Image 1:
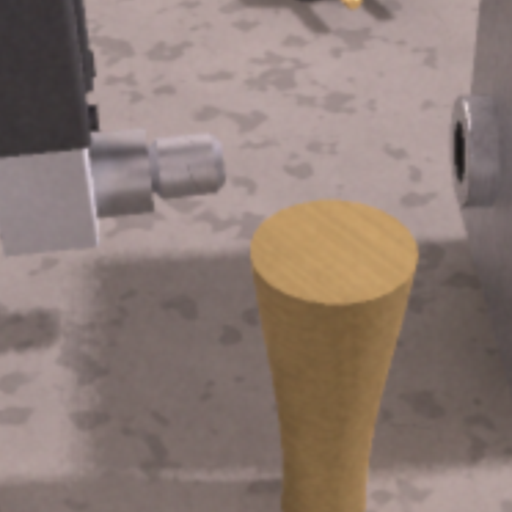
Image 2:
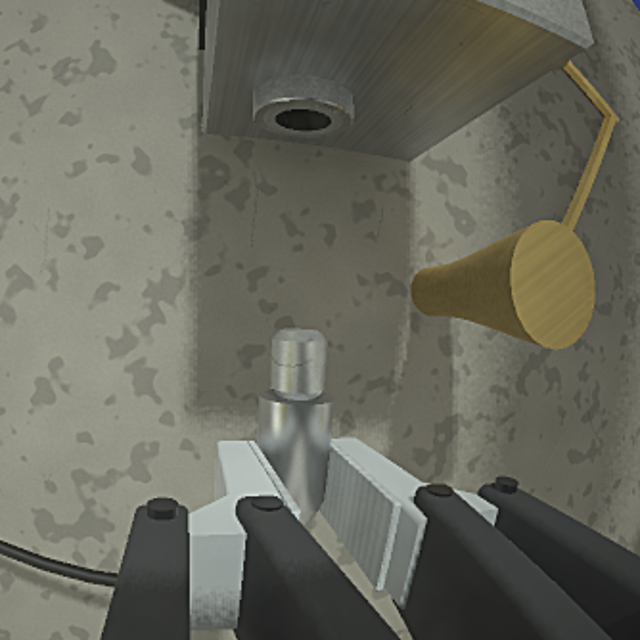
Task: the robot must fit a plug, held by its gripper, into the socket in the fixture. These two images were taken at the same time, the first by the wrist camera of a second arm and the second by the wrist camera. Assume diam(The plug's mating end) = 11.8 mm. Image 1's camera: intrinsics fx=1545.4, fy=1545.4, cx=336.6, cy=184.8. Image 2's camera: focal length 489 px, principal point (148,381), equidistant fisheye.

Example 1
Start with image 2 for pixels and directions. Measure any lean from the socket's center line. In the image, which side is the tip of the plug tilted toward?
Left
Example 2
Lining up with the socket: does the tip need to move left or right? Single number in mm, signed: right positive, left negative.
-0.9
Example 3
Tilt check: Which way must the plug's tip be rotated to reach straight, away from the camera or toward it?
The tip must be rotated 4° away from the camera.
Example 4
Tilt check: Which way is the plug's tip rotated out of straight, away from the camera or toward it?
The tip is rotated 4° toward the camera.
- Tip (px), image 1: (222,162)
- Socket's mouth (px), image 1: (459,151)
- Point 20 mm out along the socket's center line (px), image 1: (358,154)
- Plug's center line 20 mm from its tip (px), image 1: (118,173)
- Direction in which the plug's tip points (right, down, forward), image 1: [0.99, -0.11, 0.12]
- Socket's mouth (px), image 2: (303,120)
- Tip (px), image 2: (299,330)
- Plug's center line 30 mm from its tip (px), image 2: (291,466)
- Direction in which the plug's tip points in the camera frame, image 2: [0.00, -0.98, -0.19]
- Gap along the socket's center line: 46.5 mm
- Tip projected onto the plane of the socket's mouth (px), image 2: (307,121)
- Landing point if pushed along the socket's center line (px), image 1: (460,154)
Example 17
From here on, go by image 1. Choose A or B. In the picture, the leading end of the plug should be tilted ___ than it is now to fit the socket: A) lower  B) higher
A
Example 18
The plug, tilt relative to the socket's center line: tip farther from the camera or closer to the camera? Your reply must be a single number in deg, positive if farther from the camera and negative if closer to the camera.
1
